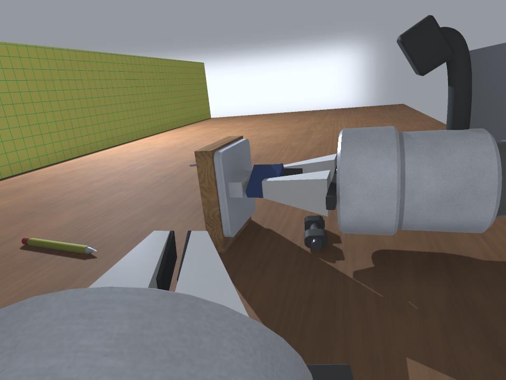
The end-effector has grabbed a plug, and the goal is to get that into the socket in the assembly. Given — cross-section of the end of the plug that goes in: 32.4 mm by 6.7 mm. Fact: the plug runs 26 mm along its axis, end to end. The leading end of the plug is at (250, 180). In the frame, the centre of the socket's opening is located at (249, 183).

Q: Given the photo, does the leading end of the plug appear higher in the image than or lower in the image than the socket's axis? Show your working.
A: Leading end at (250, 180), socket at (249, 183)
Gap along the axis ≈ 1.4 mm
Pushed straight in, it lands at (249, 180)
Its miss has a component of 2.7 px up in the image
Scale that way ≈ 1.16 px/mm
Offset = 2.7 / 1.16 = 2.3 mm
So: higher

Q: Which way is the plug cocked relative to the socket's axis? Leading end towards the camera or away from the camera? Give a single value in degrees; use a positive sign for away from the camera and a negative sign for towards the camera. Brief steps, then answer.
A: If it were straight, the plug would be seen about 71° from end-on
It's seen about 71° from end-on
Its back end leans 71 - 71 = 0°
So: 0

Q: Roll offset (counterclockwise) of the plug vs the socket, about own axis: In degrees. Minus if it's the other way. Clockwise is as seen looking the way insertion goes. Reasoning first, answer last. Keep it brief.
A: Across its leading end, its midline runs from (246, 194) to (254, 167)
Matched to the socket, that would run from (244, 186) to (256, 175)
So it's rolled about 30° counterclockwise
So: 30

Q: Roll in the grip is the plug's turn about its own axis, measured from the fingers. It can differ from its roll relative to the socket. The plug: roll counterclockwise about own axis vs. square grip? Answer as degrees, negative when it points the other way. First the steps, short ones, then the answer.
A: Across its leading end, its midline runs from (246, 194) to (254, 167)
Square in the fingers, that would run from (244, 186) to (256, 175)
So it's rolled about 30° counterclockwise
So: 30
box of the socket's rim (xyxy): [242, 174, 255, 193]
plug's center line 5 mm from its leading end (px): (256, 180)
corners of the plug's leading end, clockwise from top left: (253, 164), (255, 170), (247, 197), (245, 192)
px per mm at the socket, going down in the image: 1.2
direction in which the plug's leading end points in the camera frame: [-0.95, -0.01, 0.32]
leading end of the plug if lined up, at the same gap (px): (251, 183)
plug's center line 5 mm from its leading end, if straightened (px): (256, 180)
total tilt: 0°
